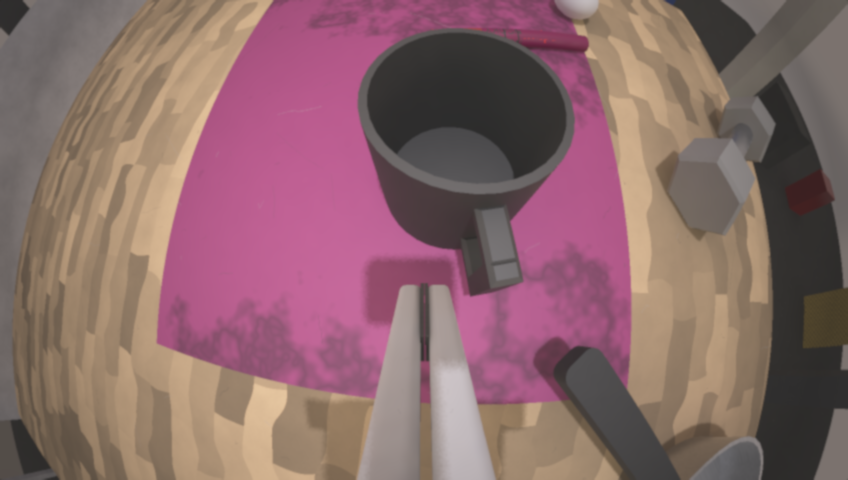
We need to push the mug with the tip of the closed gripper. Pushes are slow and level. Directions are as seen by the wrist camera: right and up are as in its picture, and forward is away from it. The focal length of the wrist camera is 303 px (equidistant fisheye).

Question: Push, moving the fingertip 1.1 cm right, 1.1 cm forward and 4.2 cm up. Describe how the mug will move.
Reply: It slides along with almost no turn.

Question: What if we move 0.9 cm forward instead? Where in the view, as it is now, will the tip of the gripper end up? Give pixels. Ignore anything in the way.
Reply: [424, 289]

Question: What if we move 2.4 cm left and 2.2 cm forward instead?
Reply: [369, 285]

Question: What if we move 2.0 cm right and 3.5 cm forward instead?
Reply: [466, 281]

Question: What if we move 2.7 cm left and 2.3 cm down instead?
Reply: [352, 354]

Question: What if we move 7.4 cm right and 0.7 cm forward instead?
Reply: [600, 285]
